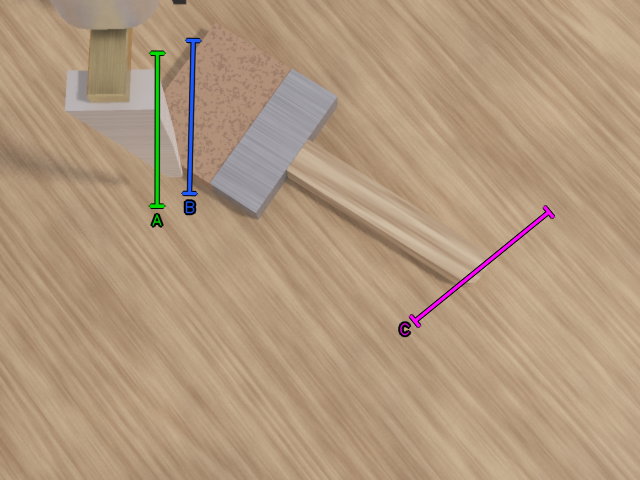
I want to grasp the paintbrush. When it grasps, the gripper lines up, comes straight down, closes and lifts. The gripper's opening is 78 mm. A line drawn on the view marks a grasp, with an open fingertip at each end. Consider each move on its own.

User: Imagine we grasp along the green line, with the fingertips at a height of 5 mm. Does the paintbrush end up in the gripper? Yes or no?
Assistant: No

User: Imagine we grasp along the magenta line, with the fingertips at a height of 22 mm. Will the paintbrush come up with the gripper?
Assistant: No.
